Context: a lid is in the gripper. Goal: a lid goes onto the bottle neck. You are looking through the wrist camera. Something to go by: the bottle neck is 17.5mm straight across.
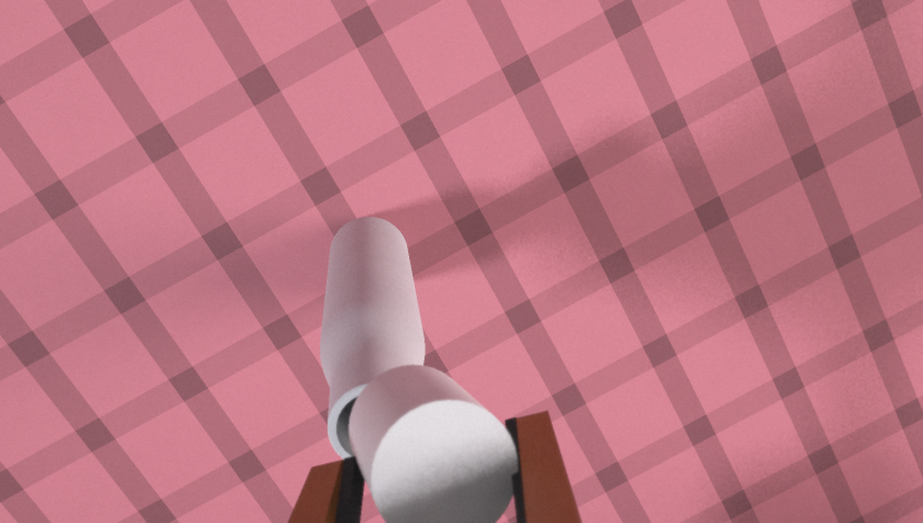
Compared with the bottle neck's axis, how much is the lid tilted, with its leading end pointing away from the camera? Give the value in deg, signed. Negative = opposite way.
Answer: 12
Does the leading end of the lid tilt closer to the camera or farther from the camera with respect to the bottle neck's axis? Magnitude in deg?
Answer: 12° farther
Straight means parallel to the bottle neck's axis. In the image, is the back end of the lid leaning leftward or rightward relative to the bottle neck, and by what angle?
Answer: Rightward, 8°
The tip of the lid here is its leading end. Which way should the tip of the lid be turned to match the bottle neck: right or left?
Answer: Right
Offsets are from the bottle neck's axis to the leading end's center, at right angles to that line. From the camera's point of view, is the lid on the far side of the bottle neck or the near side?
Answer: The near side
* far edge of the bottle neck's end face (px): (379, 470)
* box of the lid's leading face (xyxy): [349, 364, 470, 486]
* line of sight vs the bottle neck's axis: 27°
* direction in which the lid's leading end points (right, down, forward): [-0.24, -0.07, 0.97]
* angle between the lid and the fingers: 24°
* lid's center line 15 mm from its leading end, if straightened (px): (415, 469)
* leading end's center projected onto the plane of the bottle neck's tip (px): (408, 409)
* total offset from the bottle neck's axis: 7.0 mm
